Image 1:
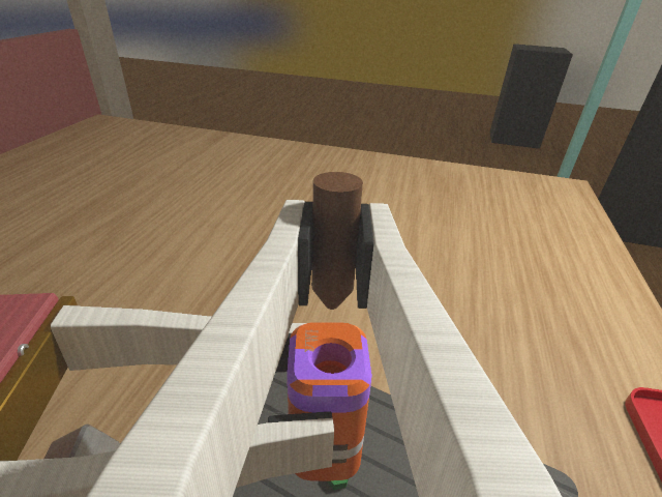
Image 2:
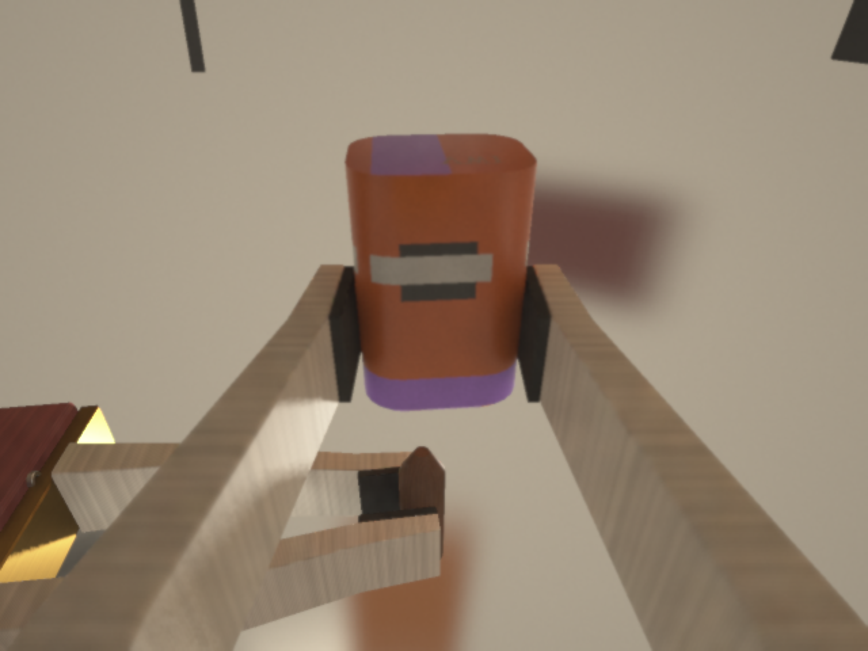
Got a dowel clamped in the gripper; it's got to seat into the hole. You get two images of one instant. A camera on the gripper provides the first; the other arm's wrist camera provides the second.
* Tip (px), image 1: (331, 305)
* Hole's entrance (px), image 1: (331, 355)
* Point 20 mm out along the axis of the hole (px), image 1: (334, 311)
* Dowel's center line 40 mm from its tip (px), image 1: (337, 188)
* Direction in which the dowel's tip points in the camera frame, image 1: [-0.04, 0.84, 0.54]
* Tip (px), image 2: (421, 451)
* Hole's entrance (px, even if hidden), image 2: (429, 374)
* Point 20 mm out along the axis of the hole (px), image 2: (430, 435)
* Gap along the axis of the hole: 24.8 mm
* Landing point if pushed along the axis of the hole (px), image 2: (420, 377)
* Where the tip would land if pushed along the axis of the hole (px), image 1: (329, 360)
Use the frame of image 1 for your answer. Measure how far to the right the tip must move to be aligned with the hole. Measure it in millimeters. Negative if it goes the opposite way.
+0.8
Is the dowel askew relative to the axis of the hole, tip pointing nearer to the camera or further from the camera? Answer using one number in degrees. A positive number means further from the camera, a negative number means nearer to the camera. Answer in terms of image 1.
0
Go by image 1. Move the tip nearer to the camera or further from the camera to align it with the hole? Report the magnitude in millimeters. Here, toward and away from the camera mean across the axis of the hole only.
Further, 2.4 mm
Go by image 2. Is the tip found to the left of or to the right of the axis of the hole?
Left
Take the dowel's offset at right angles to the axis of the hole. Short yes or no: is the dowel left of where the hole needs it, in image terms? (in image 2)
Yes
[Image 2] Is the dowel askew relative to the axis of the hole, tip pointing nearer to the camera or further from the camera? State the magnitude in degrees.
0°
